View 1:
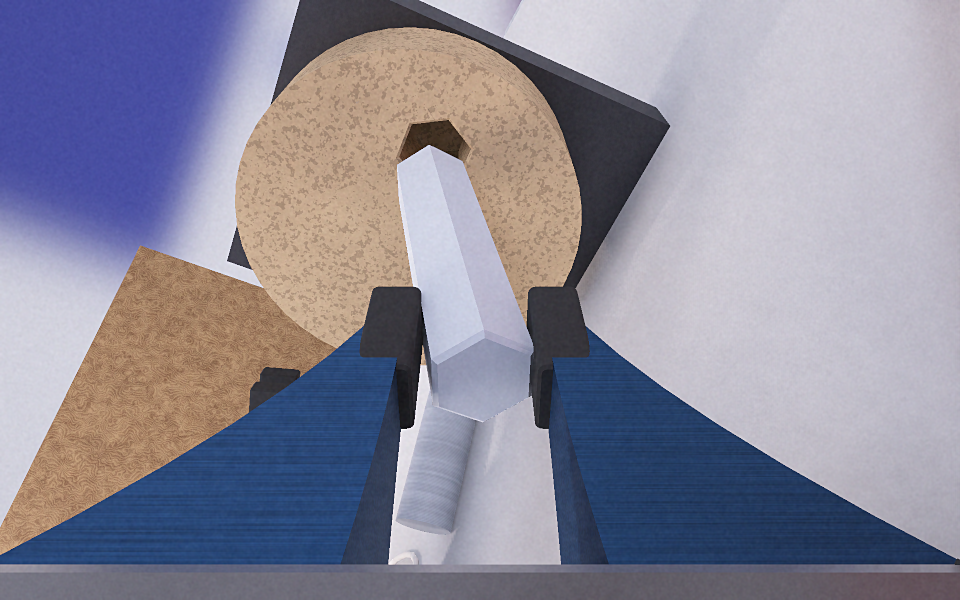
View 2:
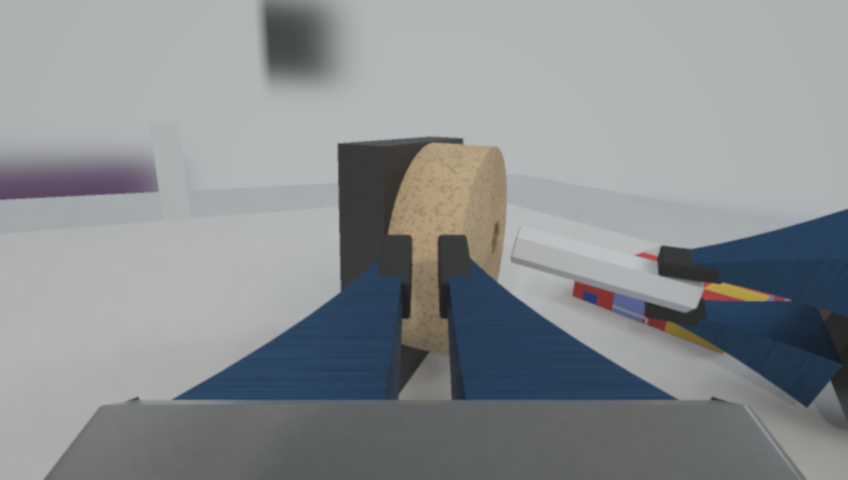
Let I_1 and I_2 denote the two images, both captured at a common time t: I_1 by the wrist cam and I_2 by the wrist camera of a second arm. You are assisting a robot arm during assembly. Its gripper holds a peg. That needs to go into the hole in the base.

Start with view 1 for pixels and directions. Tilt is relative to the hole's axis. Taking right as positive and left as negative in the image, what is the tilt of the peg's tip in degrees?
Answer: -9°
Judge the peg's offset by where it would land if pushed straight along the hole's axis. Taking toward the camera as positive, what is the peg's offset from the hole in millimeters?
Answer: -3 mm
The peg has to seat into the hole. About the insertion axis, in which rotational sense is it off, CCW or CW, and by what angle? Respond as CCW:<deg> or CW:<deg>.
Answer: CCW:23
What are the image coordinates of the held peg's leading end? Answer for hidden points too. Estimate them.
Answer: [430, 179]
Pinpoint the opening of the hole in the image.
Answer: [434, 153]
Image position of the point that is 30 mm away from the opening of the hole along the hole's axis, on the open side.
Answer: [428, 202]
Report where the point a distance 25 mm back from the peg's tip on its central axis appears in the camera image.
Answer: [442, 225]
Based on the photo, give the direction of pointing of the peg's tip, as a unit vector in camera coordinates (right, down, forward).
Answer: [-0.16, -0.53, 0.83]
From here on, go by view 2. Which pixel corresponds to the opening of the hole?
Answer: [495, 238]
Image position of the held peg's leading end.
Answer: [514, 243]
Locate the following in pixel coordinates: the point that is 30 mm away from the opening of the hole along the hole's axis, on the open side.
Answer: [561, 247]
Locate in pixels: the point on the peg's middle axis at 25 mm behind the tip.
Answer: [569, 259]
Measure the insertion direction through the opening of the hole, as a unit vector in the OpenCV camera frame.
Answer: [-0.93, -0.14, 0.34]
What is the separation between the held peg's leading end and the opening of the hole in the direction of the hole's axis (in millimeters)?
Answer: 10
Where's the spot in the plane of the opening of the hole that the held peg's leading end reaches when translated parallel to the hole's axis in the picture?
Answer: [494, 241]
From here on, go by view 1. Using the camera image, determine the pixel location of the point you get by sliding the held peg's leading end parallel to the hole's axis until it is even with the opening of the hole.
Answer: [432, 165]
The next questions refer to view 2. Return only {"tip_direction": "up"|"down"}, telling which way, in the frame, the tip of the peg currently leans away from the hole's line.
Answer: {"tip_direction": "up"}
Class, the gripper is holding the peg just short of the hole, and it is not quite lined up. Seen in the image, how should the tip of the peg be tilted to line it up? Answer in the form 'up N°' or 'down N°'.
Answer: down 8°
